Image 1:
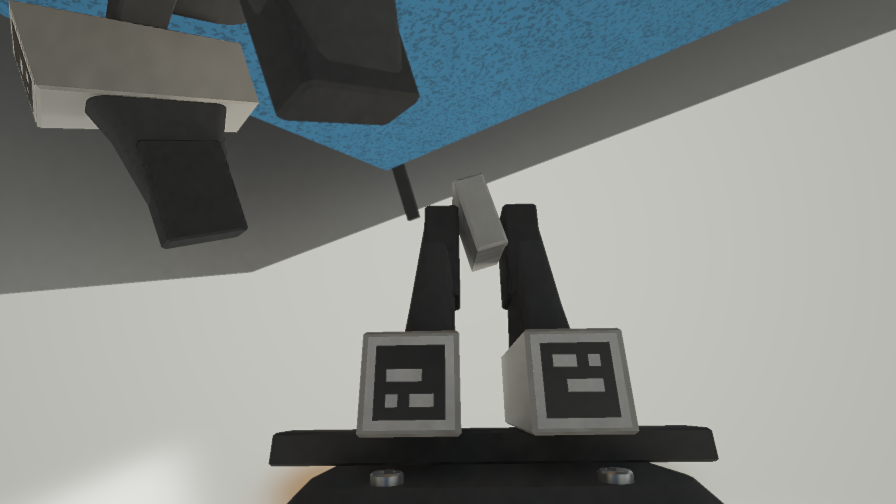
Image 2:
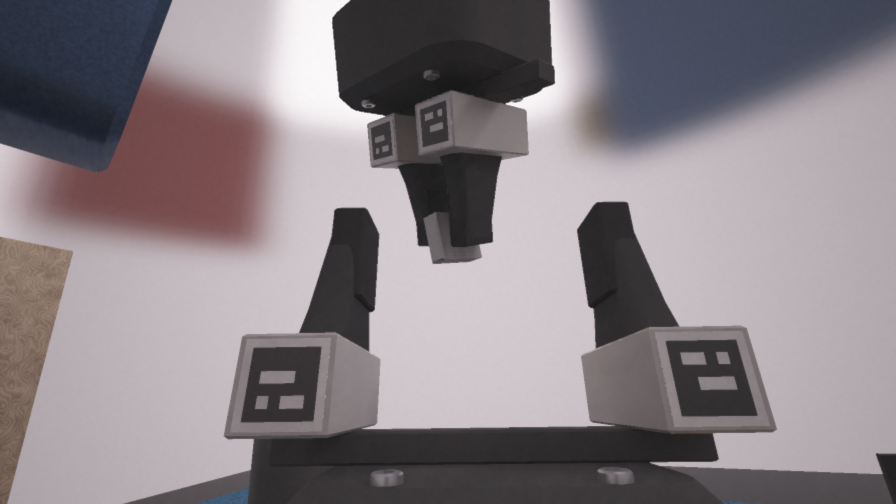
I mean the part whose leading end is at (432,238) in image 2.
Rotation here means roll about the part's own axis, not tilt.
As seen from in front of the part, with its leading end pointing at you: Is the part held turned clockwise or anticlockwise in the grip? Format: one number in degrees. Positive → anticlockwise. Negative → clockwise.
17
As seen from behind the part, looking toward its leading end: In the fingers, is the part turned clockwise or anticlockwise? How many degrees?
17 degrees clockwise
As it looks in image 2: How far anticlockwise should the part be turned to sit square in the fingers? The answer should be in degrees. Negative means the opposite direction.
-17
